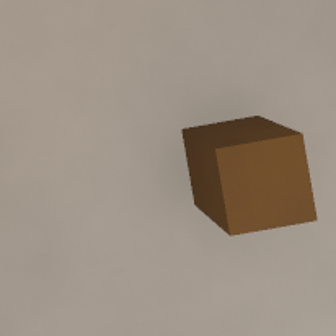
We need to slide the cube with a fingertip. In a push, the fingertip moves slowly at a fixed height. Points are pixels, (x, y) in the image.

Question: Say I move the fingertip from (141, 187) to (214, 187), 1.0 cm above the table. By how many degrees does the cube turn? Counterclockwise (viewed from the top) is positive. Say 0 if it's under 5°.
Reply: 16

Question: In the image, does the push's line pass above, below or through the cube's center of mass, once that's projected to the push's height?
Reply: Below it

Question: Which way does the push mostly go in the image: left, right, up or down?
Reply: right
